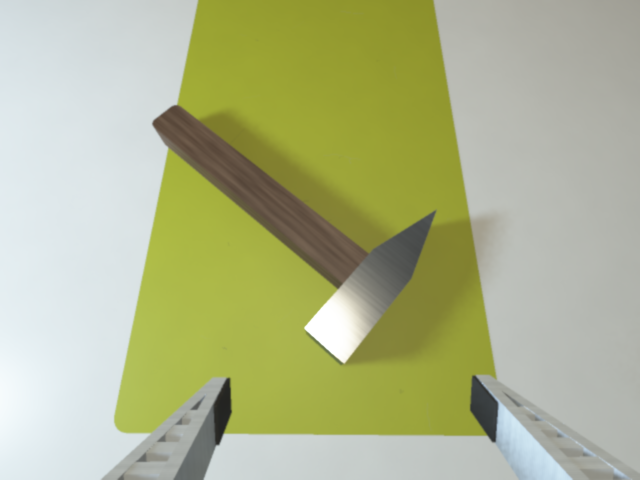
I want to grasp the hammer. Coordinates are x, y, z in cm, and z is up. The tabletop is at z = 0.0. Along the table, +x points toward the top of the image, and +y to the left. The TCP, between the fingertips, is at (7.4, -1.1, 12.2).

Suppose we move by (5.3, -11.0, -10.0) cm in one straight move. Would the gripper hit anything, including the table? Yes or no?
No

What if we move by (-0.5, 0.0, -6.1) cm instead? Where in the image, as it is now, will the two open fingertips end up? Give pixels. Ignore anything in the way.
(260, 403) and (419, 401)

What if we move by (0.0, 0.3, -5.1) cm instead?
(250, 390) and (417, 389)

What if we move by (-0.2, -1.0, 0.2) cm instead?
(264, 403) and (509, 400)

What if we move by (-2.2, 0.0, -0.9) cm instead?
(231, 471) and (470, 468)
